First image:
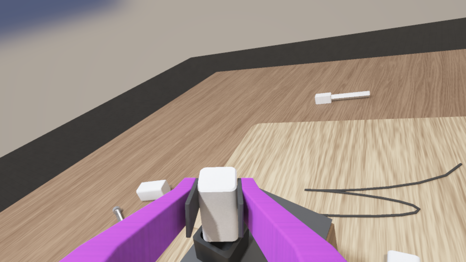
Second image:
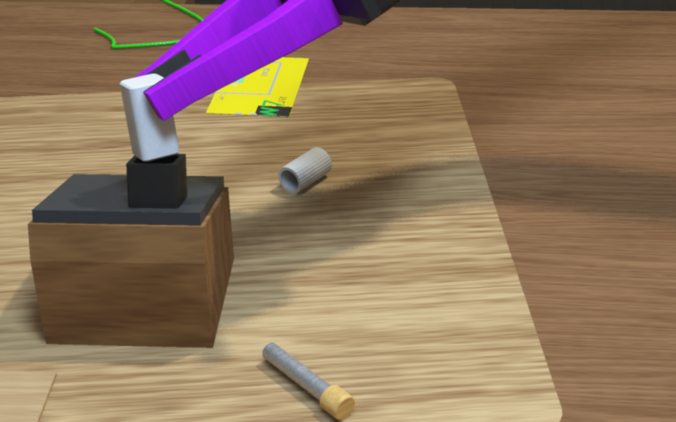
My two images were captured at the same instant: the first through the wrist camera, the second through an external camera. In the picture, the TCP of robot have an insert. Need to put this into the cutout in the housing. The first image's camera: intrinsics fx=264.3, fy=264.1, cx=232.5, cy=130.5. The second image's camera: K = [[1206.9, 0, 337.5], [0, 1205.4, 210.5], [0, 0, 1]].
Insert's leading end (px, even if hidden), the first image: [221, 228]
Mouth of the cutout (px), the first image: [221, 230]
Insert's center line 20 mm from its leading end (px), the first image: [219, 200]
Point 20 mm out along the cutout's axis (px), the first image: [219, 208]
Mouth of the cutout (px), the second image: [156, 158]
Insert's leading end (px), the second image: [156, 153]
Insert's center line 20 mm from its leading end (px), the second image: [148, 112]
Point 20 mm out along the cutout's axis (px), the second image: [154, 116]
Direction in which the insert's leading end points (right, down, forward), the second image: [0.12, 0.93, 0.34]
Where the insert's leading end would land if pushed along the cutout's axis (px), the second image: [156, 158]
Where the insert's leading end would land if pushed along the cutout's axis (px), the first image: [221, 230]

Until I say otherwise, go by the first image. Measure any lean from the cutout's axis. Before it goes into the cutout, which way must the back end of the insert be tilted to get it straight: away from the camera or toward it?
The back end must be tilted 8° toward the camera.

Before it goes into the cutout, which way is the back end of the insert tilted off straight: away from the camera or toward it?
The back end is tilted 8° away from the camera.

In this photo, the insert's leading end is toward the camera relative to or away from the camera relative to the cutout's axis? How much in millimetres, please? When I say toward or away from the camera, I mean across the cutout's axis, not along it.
0.0 mm

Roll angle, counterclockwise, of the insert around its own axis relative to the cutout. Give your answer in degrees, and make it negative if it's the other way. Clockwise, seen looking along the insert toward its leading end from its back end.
31

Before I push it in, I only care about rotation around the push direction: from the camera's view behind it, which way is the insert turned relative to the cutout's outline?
Counterclockwise

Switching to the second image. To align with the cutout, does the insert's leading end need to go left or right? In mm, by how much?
0.0 mm

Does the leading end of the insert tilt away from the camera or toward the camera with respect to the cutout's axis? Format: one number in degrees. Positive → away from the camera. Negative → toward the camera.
4

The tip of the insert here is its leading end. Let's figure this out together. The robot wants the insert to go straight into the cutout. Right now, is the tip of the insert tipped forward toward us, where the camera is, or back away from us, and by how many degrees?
Back away from us, 4 degrees.
